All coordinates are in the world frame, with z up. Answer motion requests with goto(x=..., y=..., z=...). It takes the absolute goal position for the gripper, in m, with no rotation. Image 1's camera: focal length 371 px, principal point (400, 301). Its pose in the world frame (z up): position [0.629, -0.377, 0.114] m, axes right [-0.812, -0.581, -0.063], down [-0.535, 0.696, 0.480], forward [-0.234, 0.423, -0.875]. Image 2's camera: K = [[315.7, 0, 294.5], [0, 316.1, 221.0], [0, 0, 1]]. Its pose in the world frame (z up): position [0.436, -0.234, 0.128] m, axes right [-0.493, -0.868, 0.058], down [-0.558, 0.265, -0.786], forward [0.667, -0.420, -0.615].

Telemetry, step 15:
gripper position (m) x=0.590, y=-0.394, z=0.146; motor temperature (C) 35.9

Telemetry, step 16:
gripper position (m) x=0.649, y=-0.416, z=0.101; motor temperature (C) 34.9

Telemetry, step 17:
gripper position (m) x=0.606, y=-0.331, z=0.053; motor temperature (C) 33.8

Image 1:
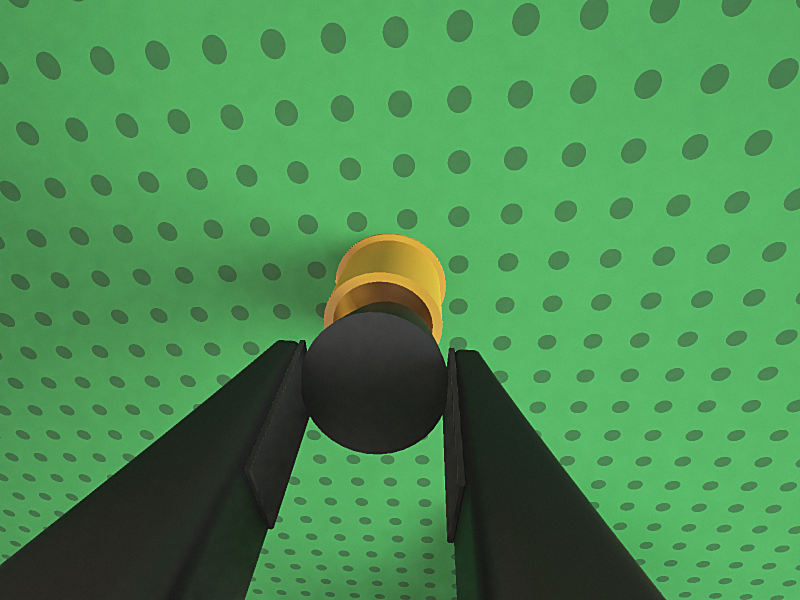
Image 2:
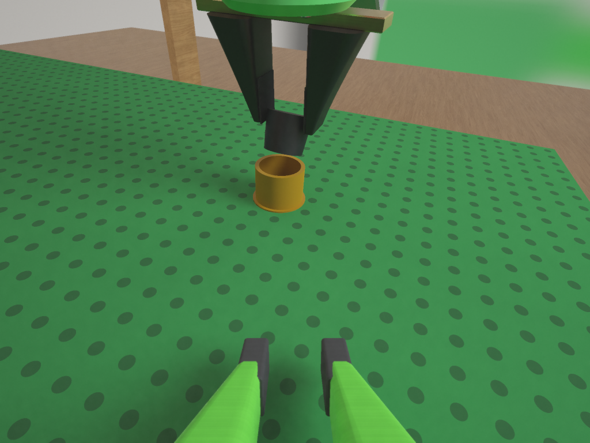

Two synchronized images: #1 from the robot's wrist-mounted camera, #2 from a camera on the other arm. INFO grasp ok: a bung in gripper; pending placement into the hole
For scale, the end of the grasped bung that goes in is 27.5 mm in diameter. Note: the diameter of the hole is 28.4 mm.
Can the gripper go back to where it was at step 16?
goto(x=0.649, y=-0.416, z=0.101)

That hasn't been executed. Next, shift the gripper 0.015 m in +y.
goto(x=0.606, y=-0.316, z=0.053)

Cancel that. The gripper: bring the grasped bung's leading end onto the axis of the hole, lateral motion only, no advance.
goto(x=0.607, y=-0.330, z=0.053)
